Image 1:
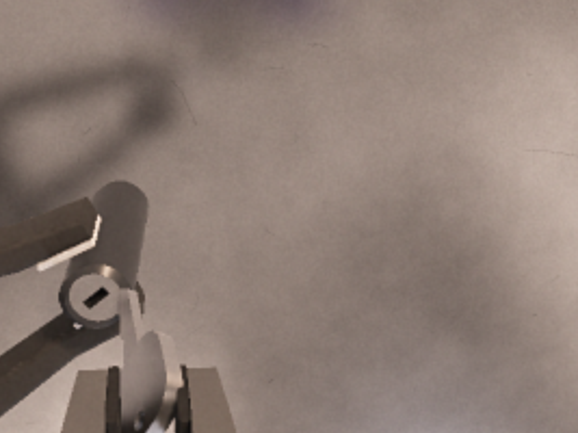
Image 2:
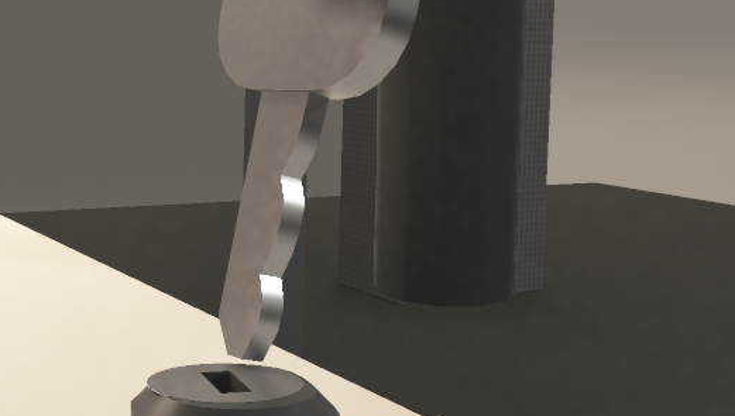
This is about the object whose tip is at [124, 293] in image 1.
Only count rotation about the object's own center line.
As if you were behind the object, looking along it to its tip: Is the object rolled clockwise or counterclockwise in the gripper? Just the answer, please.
clockwise
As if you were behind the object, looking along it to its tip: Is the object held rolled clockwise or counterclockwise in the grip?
clockwise
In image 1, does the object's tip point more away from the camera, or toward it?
away
